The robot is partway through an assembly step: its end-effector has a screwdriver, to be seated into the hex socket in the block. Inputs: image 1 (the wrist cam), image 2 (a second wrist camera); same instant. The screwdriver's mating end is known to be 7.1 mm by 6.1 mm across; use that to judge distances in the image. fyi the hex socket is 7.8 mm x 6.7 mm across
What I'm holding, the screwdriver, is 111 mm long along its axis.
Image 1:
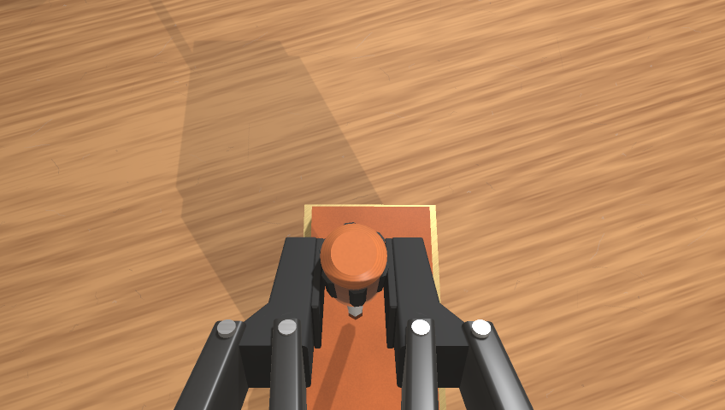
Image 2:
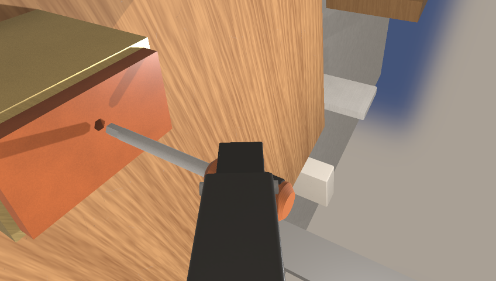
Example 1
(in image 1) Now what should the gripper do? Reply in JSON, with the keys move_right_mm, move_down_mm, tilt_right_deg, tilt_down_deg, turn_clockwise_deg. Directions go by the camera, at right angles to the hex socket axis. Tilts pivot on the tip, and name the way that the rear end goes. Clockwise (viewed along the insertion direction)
{"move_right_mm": 0.2, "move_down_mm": 0.1, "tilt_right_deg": 0, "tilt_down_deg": 0, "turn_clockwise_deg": 0}
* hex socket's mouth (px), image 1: (355, 311)
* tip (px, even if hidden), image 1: (355, 309)
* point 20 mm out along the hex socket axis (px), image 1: (355, 305)
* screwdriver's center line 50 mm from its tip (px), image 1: (354, 291)
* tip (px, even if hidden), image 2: (109, 128)
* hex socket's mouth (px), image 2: (99, 124)
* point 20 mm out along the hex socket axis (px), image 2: (124, 135)
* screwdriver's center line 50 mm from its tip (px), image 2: (178, 158)
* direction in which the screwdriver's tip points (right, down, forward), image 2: [-0.85, -0.30, 0.44]
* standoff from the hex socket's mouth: 8 mm
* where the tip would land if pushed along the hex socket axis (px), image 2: (99, 124)
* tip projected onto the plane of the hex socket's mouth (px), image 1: (355, 311)
